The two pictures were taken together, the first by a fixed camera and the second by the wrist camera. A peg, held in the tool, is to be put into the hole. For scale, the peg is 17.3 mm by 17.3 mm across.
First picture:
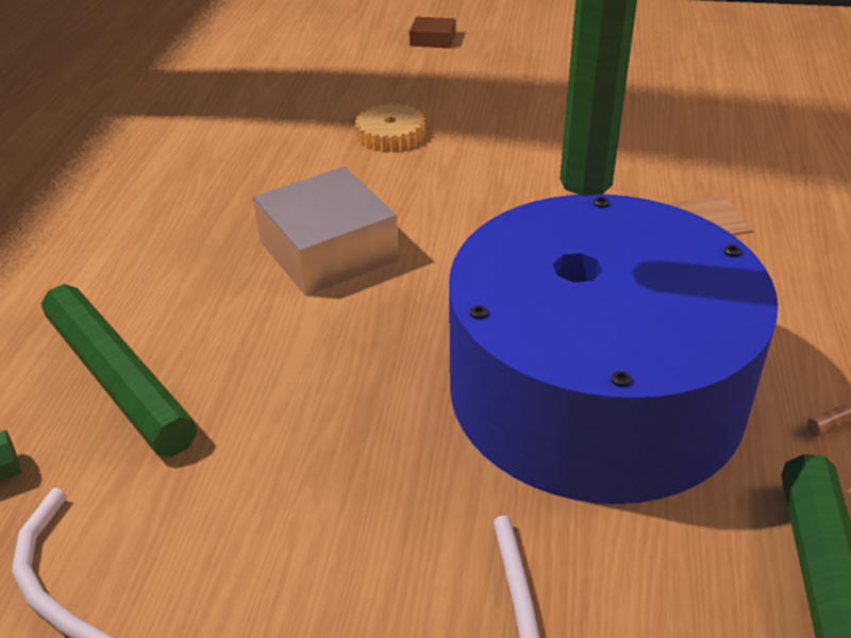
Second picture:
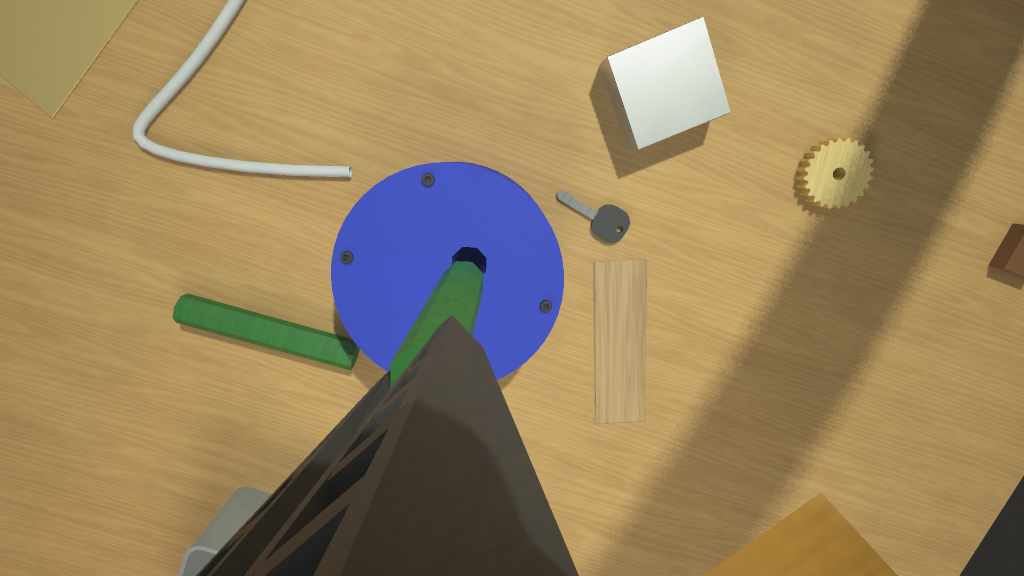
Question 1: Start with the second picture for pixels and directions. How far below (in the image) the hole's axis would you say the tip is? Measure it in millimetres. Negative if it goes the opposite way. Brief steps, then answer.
Tip at x=463, y=280, hole at x=469, y=264
Gap along the axis ≈ 37.9 mm
Pushed straight in, it lands at x=469, y=264
Its miss has a component of 0.1 px toward the top of the picture
Scale that way ≈ 1.93 px/mm
Offset = 0.1 / 1.93 = 0.1 mm
=> -0.1

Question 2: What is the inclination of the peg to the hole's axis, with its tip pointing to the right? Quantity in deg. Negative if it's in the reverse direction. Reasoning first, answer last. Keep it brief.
Tip at x=463, y=280
50 mm back along its center line: x=451, y=312
If it were straight, that would be at x=452, y=312
The difference has a component of 1.5 px to the left
At about 2.85 px/mm, that's 1.5 / 2.85 = 0.5 mm
Its tail end leans asin(0.5 / 50) = 1° that way, so its tip points to the right
=> 1

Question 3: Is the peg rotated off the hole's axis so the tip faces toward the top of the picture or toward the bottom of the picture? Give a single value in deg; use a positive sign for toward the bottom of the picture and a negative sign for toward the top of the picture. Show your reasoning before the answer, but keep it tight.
Tip at x=463, y=280
50 mm back along its center line: x=451, y=312
If it were straight, that would be at x=452, y=312
The difference has a component of 0.6 px toward the bottom of the picture
At about 2.74 px/mm, that's 0.6 / 2.74 = 0.2 mm
Its tail end leans asin(0.2 / 50) = 0° that way
=> 0

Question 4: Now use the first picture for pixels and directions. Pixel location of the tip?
x=586, y=181

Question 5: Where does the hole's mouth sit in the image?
x=577, y=267

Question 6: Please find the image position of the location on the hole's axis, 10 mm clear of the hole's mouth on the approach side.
x=579, y=246

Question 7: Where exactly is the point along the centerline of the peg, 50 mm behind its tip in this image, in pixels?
x=600, y=48

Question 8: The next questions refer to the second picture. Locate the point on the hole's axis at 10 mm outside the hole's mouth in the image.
x=467, y=268

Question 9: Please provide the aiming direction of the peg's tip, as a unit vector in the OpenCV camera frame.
[0.00, -0.24, 0.97]

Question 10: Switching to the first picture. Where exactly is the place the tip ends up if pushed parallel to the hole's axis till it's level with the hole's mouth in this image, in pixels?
x=577, y=267

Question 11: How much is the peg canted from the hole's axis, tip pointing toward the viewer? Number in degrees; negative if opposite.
0
